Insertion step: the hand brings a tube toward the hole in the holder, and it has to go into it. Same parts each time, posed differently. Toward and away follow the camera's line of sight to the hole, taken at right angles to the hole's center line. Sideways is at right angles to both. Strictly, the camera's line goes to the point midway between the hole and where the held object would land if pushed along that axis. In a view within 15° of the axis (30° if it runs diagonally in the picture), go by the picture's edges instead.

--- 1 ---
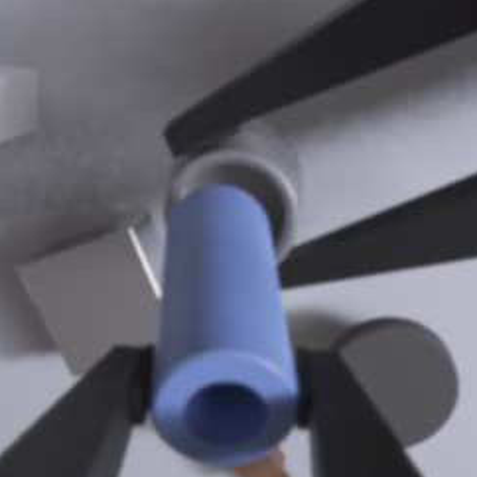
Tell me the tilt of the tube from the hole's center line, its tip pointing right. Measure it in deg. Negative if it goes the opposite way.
-6.2

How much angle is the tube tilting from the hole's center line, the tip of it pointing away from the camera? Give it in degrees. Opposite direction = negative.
-4.0

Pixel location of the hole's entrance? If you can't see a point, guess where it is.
x=231, y=219

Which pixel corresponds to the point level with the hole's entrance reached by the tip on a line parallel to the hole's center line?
x=221, y=217

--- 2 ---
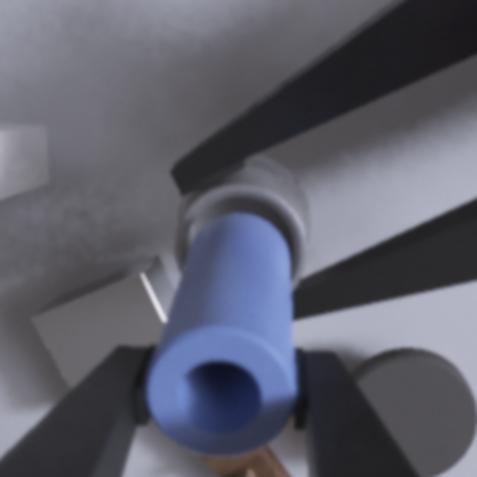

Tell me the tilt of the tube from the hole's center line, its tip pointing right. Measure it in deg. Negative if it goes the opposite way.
0.0

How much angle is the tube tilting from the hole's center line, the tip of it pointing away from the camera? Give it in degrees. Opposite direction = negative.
0.0

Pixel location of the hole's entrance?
x=240, y=252

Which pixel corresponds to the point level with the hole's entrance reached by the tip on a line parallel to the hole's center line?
x=240, y=252

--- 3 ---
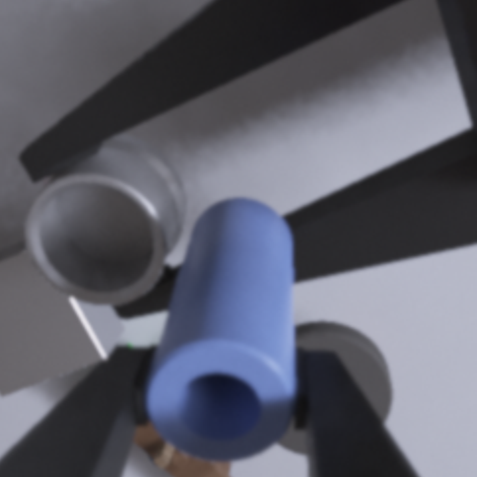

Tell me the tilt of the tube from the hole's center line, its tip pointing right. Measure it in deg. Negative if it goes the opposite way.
0.5

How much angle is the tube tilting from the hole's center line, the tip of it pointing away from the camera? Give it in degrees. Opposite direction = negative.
0.1

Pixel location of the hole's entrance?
x=95, y=244

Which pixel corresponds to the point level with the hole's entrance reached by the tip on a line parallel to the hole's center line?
x=241, y=245
